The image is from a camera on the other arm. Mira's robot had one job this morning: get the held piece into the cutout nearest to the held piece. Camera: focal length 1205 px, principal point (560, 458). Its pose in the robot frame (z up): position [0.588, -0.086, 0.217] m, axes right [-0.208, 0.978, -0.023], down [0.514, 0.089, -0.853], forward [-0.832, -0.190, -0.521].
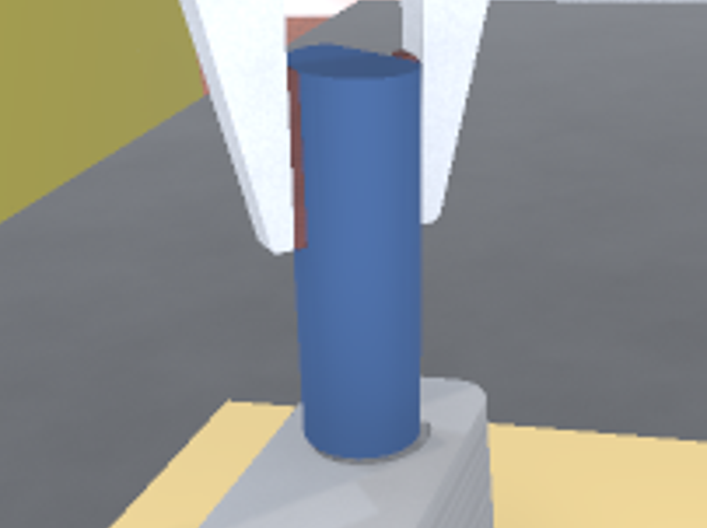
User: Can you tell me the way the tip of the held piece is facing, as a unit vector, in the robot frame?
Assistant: [0.00, -0.09, -1.00]
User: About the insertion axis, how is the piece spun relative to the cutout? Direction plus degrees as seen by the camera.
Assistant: CW 15°
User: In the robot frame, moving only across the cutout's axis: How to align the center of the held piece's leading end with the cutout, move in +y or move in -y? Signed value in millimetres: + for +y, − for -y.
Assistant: 2
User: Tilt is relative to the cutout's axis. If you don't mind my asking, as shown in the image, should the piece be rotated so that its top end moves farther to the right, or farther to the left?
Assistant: Its top end should move 5° farther to the left.
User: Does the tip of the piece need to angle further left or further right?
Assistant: Further right
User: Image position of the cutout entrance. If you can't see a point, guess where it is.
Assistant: (372, 434)
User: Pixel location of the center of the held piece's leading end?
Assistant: (362, 428)
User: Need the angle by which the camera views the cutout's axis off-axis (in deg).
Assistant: 60 degrees
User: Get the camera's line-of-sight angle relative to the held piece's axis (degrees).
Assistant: 59 degrees
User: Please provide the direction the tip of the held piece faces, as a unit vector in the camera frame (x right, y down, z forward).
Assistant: [-0.06, 0.84, 0.53]
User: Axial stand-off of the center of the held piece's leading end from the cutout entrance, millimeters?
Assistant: 1 mm
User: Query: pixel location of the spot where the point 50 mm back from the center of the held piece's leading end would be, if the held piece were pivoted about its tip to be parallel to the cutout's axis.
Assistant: (329, 167)
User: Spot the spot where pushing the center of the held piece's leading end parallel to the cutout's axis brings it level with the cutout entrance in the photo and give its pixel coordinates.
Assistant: (363, 433)
